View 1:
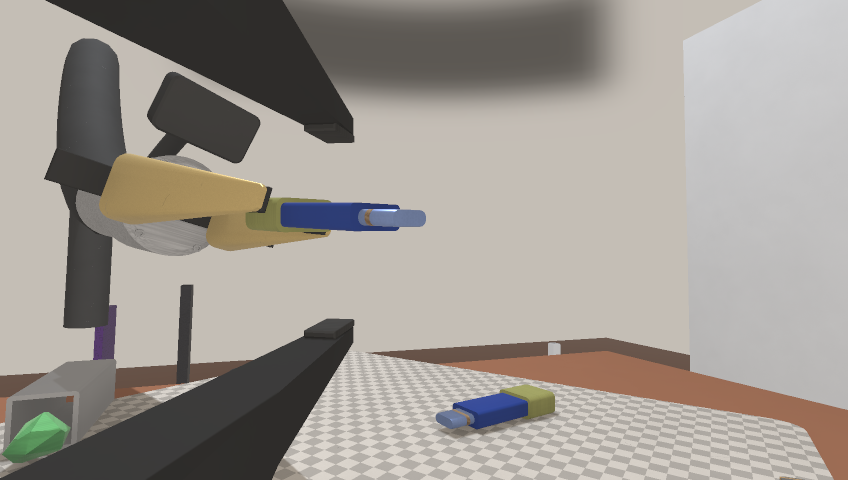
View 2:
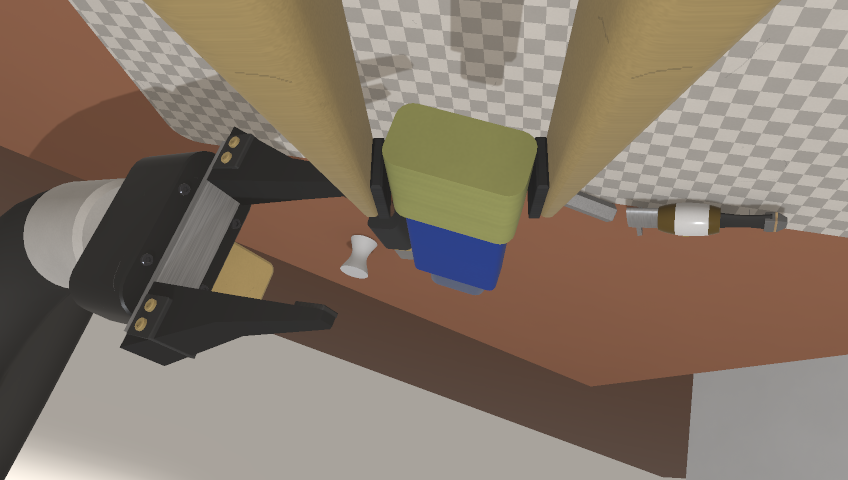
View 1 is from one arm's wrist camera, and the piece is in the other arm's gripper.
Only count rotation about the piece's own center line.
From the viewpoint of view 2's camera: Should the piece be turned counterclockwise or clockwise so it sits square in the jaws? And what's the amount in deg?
17° counterclockwise

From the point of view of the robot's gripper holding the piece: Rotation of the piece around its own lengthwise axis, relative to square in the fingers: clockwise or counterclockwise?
Clockwise
